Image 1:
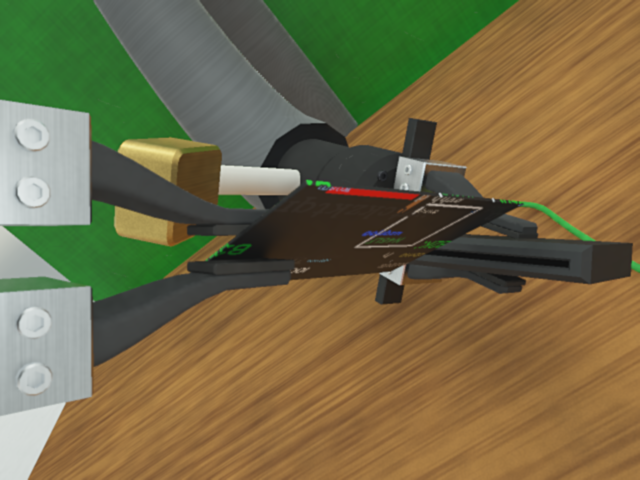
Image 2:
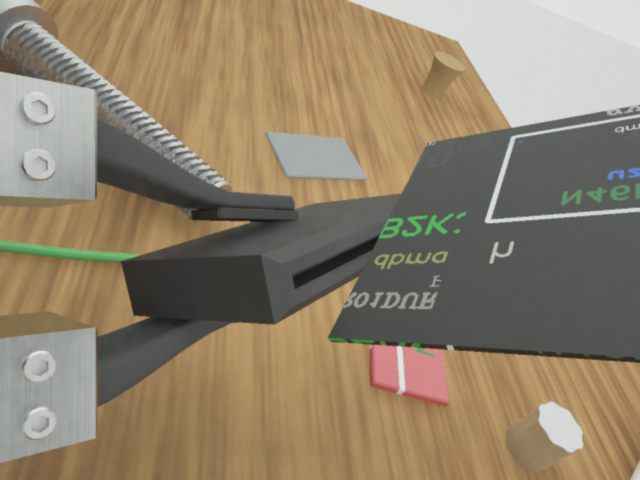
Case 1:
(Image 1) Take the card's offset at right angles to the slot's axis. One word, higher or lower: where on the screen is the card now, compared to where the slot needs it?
higher

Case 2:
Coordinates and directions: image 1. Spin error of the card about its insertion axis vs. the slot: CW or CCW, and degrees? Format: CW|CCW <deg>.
CCW 27

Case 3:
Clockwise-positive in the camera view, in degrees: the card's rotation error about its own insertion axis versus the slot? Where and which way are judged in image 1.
-27°

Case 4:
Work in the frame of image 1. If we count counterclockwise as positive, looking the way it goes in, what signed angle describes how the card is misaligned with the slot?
27°

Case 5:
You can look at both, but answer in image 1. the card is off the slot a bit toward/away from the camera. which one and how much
away, 6.7 mm

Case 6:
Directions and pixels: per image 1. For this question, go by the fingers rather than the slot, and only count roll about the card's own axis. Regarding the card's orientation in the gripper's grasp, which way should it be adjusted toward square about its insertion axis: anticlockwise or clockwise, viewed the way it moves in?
Clockwise
